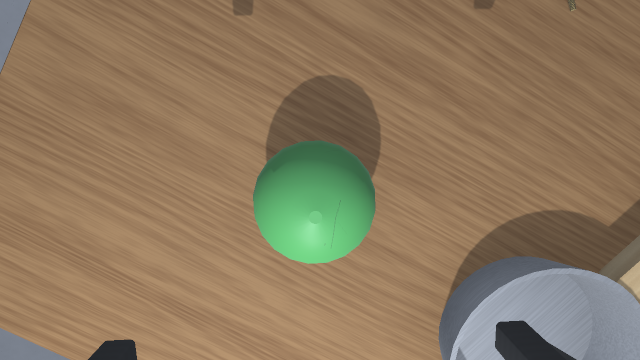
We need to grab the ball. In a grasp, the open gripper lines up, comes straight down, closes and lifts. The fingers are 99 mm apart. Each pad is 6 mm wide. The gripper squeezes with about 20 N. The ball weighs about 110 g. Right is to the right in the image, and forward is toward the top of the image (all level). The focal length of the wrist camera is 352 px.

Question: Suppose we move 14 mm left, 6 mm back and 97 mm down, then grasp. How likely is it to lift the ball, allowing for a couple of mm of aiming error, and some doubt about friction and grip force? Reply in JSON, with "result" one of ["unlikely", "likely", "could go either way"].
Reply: {"result": "unlikely"}

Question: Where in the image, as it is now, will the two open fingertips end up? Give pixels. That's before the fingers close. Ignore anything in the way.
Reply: (196, 248) and (377, 240)
